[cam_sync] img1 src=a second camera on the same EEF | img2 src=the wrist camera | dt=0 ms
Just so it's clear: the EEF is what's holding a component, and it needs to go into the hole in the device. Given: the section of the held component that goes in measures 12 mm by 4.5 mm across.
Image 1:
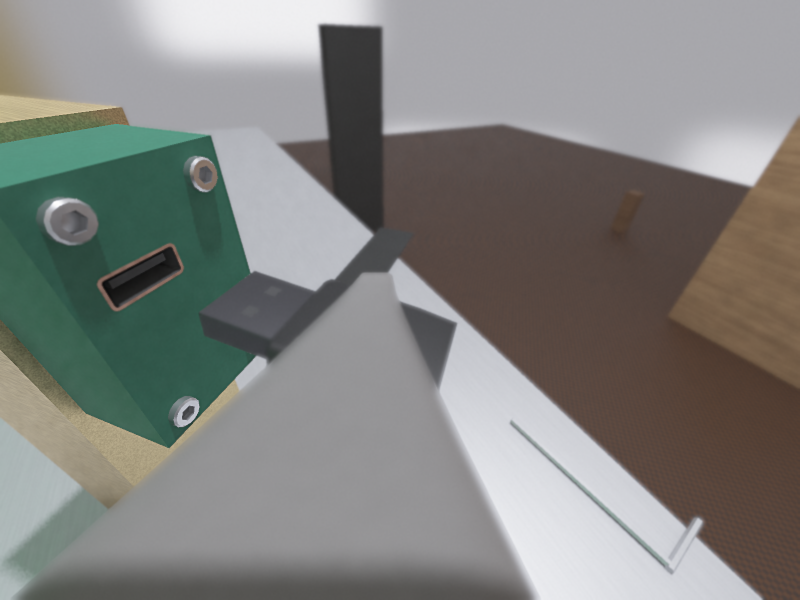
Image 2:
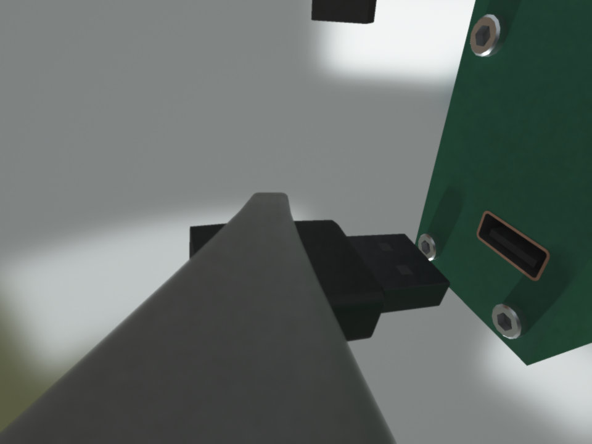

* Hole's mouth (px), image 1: (145, 275)
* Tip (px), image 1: (230, 300)
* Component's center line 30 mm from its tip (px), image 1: (418, 367)
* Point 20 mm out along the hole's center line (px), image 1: (245, 301)
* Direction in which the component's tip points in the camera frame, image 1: [-0.94, -0.31, 0.14]
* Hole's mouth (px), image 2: (509, 243)
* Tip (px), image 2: (421, 267)
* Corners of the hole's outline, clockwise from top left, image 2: (486, 212), (548, 253), (535, 279), (478, 235)
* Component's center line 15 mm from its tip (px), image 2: (331, 274)
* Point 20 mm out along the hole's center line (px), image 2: (406, 267)
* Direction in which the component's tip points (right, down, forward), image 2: [0.94, -0.03, 0.34]
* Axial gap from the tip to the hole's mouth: 18 mm
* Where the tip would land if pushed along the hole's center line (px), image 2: (512, 246)
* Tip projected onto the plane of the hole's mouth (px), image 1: (141, 277)
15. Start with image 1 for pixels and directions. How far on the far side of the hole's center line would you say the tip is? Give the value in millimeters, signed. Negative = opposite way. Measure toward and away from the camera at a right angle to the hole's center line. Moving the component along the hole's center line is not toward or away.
-1
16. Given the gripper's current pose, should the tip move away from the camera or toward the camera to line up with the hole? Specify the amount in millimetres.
Away, 1 mm
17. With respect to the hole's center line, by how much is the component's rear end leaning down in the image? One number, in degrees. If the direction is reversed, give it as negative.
5
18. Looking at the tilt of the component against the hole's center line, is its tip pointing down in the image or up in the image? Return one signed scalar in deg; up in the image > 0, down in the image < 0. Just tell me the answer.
5
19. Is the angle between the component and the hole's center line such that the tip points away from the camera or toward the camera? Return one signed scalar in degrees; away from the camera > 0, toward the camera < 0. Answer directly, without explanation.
-7
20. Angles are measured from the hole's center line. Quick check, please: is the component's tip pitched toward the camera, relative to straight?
Yes
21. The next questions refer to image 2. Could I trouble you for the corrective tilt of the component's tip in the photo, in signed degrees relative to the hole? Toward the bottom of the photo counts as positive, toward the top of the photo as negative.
-7°
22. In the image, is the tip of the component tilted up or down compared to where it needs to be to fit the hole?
down
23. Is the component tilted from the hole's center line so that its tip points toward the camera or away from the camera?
Away
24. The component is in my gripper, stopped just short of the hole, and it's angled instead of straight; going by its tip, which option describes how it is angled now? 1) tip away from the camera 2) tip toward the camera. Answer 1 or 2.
1
